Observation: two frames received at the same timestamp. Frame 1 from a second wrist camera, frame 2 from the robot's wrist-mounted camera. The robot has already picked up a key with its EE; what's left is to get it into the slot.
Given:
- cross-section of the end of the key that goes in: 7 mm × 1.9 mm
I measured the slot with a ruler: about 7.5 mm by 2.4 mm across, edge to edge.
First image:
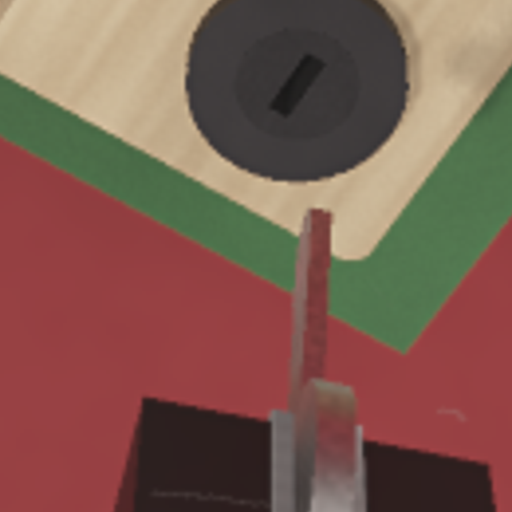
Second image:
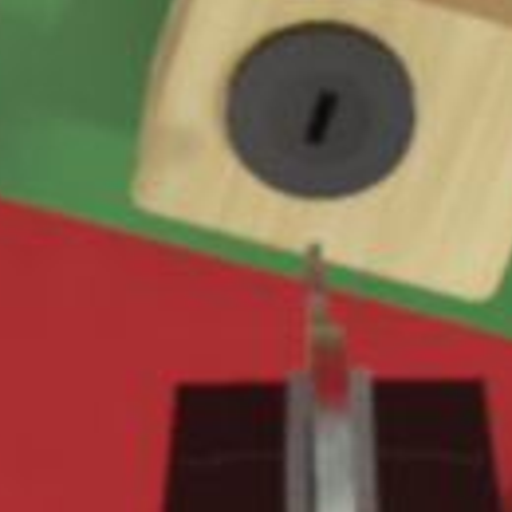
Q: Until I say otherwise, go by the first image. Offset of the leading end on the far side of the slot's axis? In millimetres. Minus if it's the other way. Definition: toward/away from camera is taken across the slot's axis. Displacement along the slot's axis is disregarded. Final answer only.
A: -1
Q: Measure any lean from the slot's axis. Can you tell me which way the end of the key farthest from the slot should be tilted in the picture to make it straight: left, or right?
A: Right
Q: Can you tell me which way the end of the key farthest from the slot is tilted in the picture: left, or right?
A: Left
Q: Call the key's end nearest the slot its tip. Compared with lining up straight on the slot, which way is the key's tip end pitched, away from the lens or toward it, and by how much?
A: Toward the lens, 5°
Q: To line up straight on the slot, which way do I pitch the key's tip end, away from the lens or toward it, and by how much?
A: Away from the lens, 5°
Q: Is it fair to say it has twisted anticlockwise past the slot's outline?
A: Yes
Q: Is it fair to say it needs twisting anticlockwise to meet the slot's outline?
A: No
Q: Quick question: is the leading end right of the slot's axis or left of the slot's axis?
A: Right
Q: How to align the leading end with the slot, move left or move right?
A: Left
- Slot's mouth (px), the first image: (297, 85)
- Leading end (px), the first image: (314, 219)
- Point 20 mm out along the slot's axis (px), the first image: (299, 186)
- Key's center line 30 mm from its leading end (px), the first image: (300, 451)
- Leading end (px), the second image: (313, 252)
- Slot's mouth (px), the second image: (321, 118)
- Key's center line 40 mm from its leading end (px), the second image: (329, 475)
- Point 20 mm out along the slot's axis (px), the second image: (322, 209)
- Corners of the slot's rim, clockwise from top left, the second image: (321, 89), (340, 94), (320, 147), (301, 141)
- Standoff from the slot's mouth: 27 mm
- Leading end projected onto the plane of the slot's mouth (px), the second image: (312, 125)
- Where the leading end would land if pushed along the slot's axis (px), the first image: (308, 79)
